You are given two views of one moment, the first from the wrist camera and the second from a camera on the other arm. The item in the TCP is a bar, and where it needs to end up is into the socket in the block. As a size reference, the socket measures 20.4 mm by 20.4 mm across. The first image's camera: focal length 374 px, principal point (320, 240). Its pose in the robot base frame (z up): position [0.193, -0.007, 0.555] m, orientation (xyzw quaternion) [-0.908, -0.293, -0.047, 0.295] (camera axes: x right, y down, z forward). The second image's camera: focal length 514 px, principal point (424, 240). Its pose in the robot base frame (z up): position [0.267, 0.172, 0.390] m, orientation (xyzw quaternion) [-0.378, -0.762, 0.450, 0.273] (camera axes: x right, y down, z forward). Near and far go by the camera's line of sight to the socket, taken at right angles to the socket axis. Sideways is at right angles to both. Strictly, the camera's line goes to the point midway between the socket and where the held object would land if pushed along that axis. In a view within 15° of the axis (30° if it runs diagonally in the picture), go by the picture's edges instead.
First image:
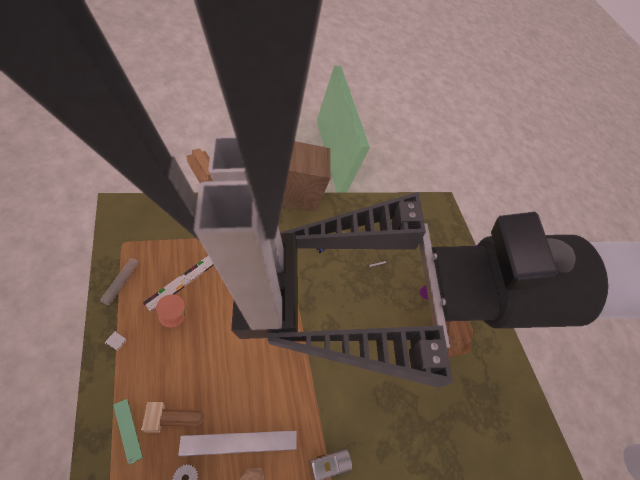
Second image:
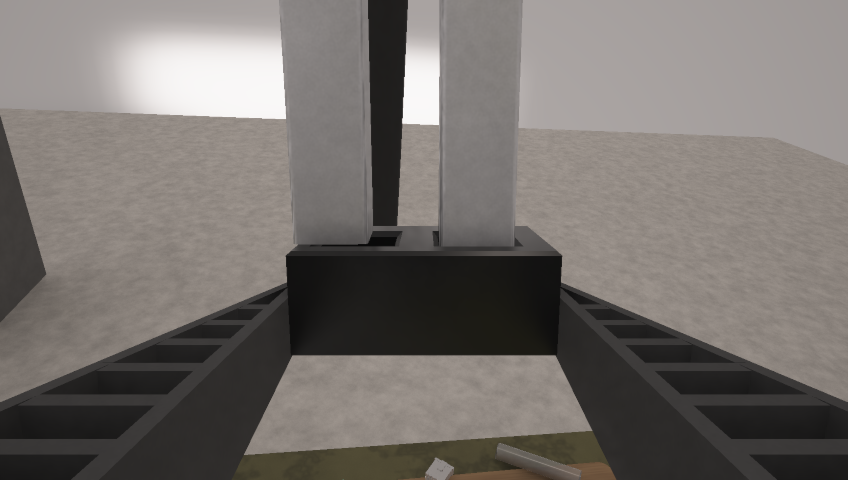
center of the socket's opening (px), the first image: (266, 303)
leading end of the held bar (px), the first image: (266, 313)
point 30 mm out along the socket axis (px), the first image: (259, 288)
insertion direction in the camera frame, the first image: [0.01, 0.45, 0.89]
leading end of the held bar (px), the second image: (335, 236)
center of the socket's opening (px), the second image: (359, 237)
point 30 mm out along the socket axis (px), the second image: (357, 130)
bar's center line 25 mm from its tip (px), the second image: (332, 147)
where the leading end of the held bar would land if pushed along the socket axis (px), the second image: (335, 238)
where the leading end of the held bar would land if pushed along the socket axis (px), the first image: (266, 314)
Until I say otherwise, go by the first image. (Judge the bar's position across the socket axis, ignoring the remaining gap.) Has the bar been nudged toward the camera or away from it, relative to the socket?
Toward it
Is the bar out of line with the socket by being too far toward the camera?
Yes
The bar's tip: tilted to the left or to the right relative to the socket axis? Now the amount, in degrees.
left, 2°
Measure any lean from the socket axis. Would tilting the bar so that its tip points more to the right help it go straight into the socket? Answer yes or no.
yes
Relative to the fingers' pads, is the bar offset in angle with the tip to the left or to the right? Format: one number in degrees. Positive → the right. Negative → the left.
-2
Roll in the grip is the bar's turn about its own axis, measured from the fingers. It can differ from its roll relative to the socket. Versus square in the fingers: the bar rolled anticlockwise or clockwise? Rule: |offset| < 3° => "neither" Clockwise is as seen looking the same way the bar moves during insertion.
neither
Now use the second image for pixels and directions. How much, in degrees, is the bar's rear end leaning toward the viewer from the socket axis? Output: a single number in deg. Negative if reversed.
2
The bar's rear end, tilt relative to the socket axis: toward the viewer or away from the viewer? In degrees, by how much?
toward, 2°
